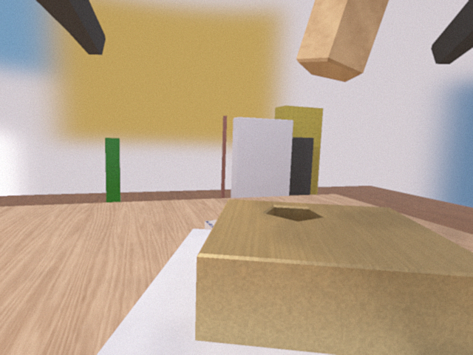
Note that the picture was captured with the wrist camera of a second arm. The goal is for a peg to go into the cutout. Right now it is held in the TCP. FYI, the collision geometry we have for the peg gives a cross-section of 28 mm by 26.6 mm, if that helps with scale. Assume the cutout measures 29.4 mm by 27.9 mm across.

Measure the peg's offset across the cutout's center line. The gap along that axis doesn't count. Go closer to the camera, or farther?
Farther.
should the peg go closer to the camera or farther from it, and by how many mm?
farther from the camera, 8.3 mm
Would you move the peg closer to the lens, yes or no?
No
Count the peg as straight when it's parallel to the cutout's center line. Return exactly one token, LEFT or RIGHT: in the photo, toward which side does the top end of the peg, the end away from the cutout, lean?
RIGHT
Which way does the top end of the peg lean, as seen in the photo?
Right
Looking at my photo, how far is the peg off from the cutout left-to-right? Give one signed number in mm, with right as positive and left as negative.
+11.1 mm
